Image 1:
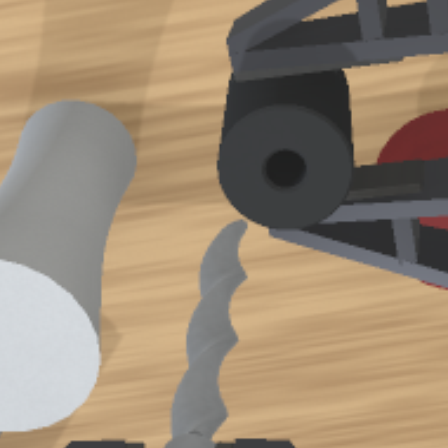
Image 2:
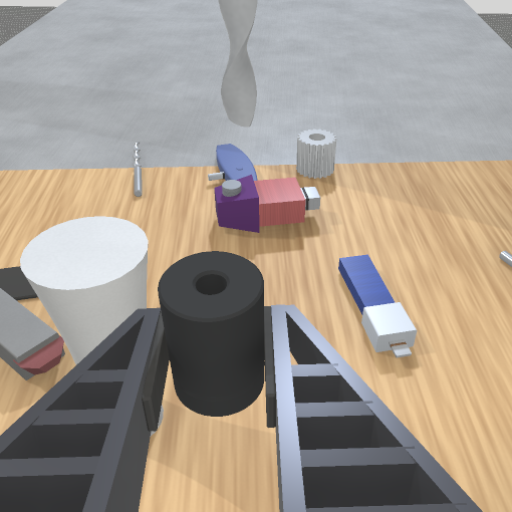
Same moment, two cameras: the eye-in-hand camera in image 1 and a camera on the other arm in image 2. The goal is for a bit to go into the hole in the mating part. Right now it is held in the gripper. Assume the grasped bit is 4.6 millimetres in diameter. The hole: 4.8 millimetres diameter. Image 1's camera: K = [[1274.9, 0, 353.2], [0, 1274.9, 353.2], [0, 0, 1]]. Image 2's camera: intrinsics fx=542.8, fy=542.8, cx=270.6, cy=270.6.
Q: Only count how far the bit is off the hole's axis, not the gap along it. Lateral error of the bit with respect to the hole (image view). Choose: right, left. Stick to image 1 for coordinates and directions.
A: Left
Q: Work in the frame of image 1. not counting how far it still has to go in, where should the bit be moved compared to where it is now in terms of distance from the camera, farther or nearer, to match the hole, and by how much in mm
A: farther, 4 mm
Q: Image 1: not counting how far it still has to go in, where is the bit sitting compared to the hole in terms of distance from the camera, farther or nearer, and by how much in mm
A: nearer, 4 mm
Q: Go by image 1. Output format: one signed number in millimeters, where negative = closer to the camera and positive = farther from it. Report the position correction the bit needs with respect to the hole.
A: 4
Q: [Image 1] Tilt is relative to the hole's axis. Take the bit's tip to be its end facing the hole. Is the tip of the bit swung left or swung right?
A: It's swung right.
